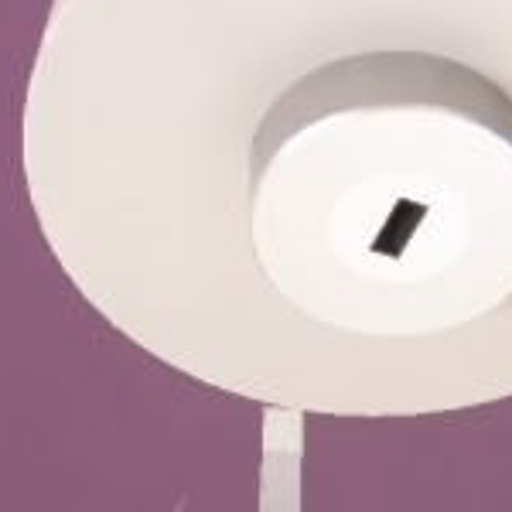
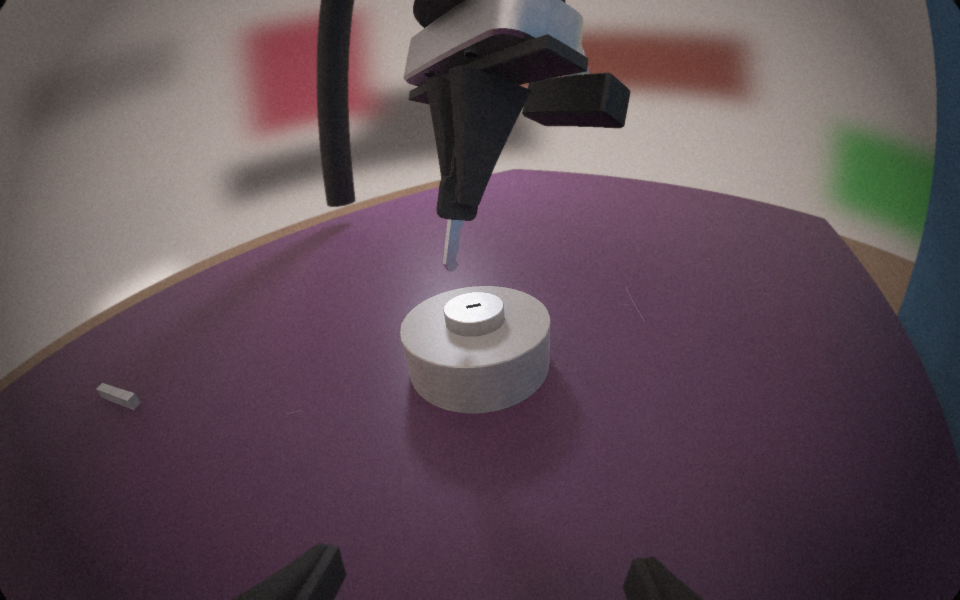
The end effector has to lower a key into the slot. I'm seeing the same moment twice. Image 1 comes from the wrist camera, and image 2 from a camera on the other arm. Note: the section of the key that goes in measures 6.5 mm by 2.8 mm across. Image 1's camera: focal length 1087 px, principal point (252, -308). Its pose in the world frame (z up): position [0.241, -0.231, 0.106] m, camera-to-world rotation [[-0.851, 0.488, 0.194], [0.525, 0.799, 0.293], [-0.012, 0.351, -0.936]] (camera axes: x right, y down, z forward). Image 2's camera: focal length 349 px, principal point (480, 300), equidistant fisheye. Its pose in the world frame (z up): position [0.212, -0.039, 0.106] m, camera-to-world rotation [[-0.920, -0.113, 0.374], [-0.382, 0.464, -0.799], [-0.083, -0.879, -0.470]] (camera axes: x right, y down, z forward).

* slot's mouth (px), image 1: (398, 228)
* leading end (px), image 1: (282, 420)
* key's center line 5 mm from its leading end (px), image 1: (281, 470)
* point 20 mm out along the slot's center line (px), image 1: (431, 456)
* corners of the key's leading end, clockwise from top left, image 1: (265, 406), (301, 409), (300, 433), (264, 431)
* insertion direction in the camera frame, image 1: [0.01, -0.35, 0.94]
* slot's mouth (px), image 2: (473, 305)
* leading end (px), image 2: (450, 270)
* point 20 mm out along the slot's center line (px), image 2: (469, 263)
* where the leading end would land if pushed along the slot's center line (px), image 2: (454, 300)
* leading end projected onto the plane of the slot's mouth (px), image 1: (280, 257)
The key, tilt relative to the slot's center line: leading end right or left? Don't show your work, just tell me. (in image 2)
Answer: left
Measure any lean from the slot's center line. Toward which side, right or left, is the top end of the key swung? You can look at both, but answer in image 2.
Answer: right
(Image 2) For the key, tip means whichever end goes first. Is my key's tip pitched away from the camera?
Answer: No.
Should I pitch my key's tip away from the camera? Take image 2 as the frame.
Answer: Yes.
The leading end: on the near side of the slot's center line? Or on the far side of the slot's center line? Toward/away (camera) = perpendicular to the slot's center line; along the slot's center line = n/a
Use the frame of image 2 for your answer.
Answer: far side
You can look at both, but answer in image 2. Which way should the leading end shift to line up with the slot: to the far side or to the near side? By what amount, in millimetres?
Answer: 7.2 mm to the near side
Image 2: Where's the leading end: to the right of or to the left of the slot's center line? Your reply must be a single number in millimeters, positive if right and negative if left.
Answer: -8.4
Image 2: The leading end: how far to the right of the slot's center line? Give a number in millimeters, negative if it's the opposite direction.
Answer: -8.4
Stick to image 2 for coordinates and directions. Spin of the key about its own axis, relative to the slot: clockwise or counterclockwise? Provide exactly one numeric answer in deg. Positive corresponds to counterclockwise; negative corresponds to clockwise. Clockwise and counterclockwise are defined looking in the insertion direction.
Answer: 21
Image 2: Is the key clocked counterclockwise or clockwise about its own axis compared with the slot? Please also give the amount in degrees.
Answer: 21° counterclockwise
